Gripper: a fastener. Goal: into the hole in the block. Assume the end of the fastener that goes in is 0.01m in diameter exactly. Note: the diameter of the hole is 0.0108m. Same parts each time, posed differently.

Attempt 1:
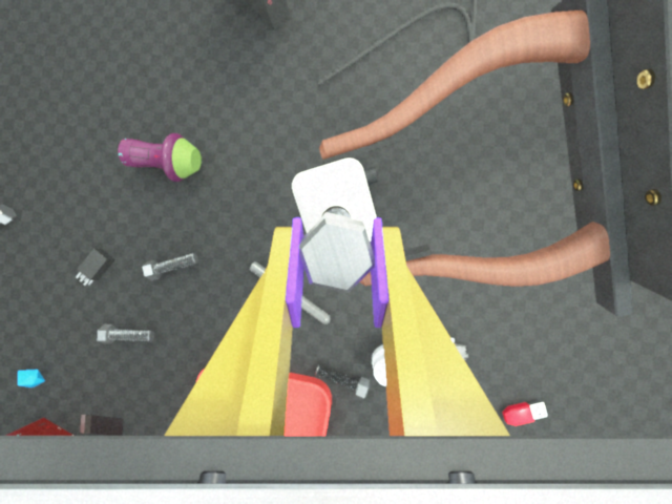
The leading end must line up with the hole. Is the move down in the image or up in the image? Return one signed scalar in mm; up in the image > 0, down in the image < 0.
0.1
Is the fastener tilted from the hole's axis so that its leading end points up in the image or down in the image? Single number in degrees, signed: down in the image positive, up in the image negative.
0.0
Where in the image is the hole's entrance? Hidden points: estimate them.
[336, 220]
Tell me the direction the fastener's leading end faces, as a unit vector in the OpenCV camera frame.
[0.00, -0.27, 0.96]

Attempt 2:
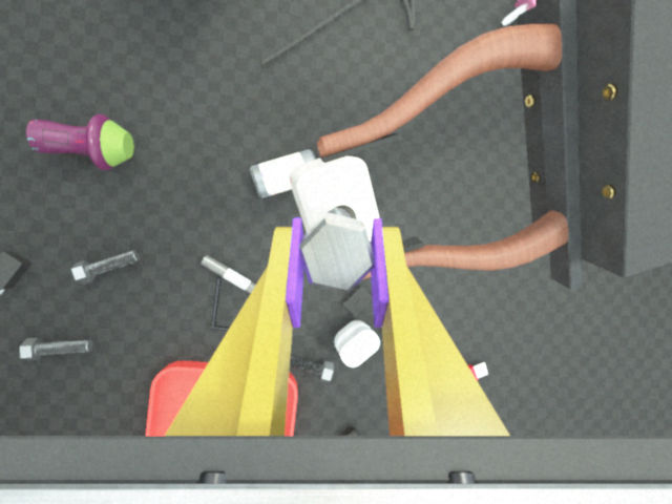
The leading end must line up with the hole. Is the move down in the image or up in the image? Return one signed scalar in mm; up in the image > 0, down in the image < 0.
0.1
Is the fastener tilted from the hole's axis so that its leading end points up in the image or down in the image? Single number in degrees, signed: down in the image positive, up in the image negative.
3.4
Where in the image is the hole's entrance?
[342, 219]
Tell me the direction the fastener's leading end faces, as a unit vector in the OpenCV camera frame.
[0.00, -0.27, 0.96]
